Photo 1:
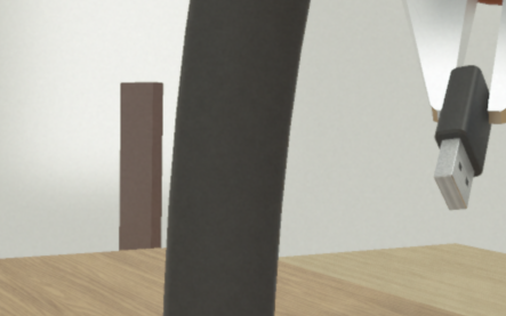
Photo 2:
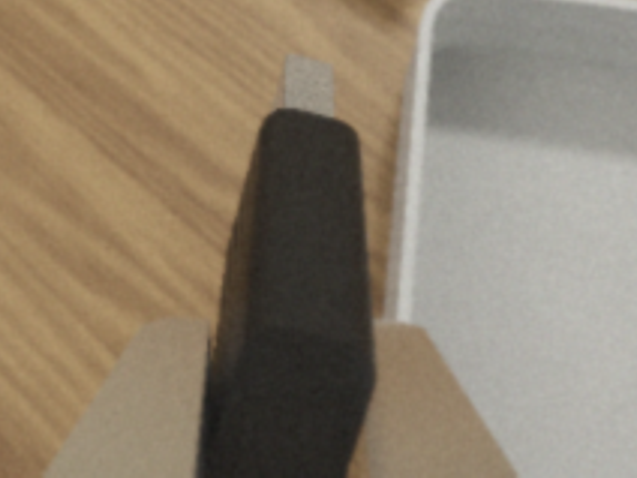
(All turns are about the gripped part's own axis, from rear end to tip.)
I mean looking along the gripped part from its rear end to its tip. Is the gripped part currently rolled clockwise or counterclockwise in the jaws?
Clockwise

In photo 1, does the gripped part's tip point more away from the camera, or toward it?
Toward
